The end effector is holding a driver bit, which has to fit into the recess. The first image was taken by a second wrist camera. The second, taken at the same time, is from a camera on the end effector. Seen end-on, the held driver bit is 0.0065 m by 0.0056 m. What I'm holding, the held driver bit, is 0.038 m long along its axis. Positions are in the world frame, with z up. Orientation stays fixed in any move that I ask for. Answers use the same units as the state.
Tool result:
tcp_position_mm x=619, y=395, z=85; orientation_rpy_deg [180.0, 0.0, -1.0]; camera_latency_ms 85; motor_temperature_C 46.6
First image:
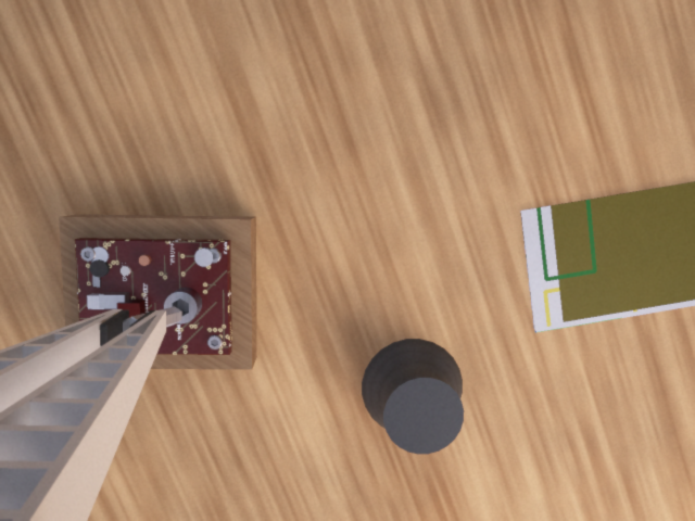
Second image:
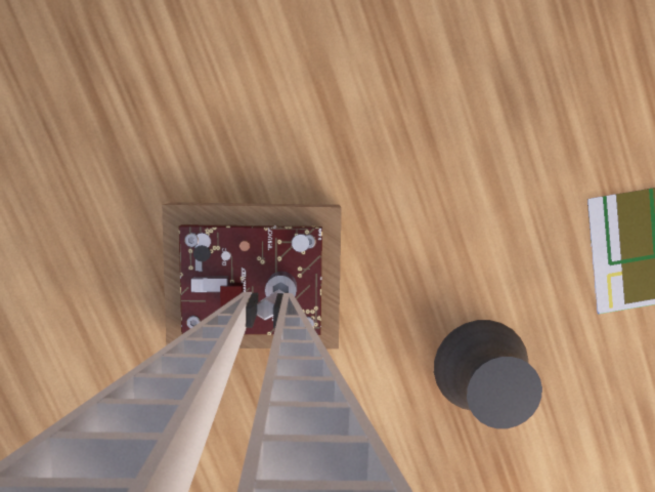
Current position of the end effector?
x=619, y=395, z=85
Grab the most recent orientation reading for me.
[180.0, 0.0, -1.0]
